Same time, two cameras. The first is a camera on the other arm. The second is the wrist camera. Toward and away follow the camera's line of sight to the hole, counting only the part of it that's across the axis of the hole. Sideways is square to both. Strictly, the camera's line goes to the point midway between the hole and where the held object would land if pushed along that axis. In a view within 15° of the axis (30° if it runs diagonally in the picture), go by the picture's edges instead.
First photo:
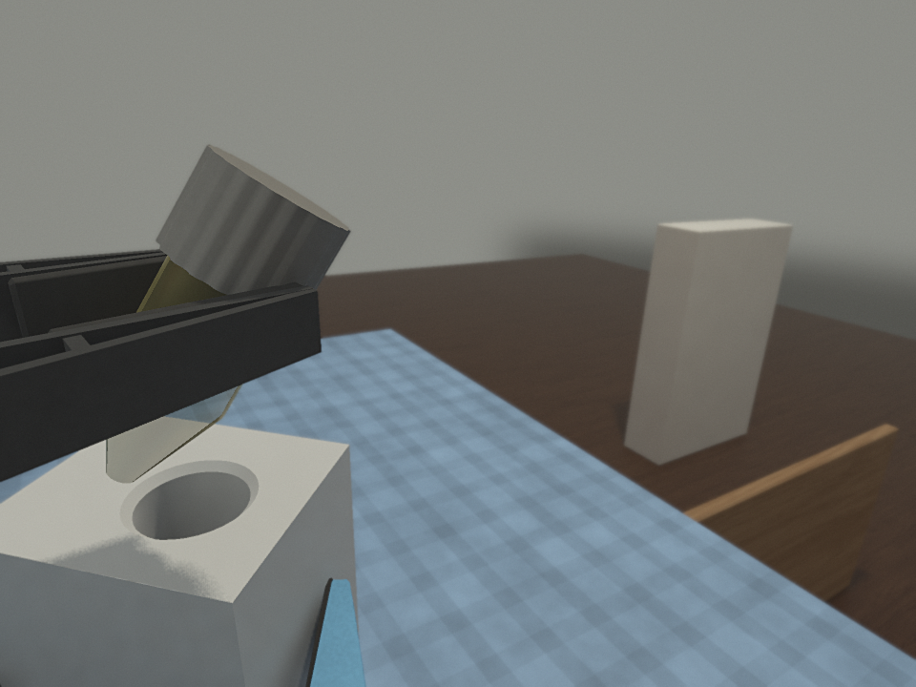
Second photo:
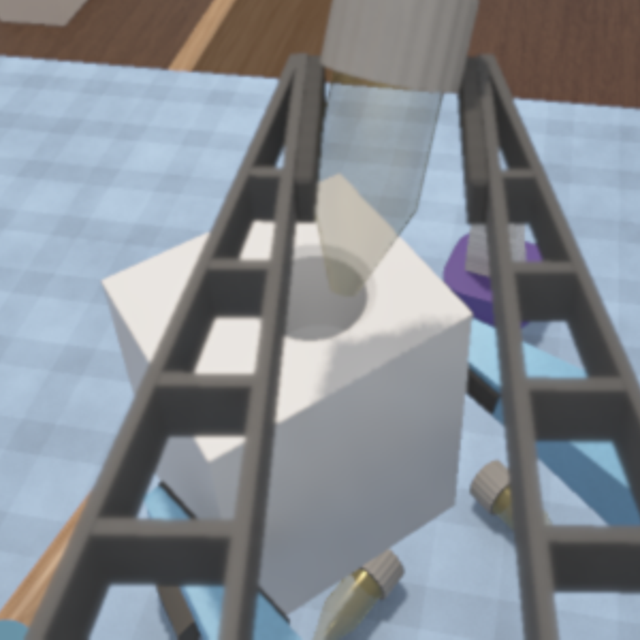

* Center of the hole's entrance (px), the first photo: [191, 496]
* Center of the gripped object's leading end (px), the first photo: [121, 474]
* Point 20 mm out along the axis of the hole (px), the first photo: [173, 387]
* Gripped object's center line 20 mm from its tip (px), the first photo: [188, 355]
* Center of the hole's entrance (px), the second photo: [312, 290]
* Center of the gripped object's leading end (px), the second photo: [343, 291]
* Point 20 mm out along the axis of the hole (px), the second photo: [306, 203]
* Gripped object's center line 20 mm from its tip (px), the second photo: [371, 161]
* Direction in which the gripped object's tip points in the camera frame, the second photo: [-0.21, 0.97, 0.16]
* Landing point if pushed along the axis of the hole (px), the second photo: [345, 341]
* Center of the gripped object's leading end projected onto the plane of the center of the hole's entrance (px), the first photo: [136, 542]
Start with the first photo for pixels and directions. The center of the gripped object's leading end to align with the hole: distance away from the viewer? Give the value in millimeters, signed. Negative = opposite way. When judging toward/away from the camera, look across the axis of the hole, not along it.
8
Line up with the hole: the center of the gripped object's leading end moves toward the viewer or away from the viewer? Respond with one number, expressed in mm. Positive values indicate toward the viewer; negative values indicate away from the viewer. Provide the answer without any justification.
-8
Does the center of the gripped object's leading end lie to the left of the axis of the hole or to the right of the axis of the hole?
Left
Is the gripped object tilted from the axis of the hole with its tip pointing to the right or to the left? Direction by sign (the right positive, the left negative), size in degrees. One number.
-33
